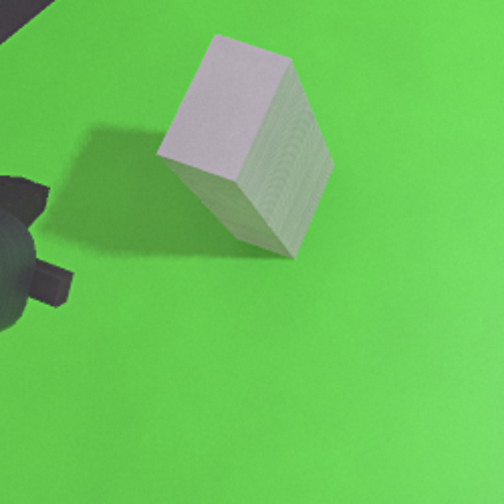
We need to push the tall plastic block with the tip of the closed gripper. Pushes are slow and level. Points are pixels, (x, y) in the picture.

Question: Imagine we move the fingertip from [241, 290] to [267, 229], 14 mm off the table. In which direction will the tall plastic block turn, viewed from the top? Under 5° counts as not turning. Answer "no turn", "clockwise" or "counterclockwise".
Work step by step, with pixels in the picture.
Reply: In the picture, it goes mostly up.
The center of mass is at [260, 160]. Projected to the push's height, it's at [280, 192].
The push's line passes through the center of mass.
Pushing up, through the center of mass, slides it with almost no turn.
Answer: no turn
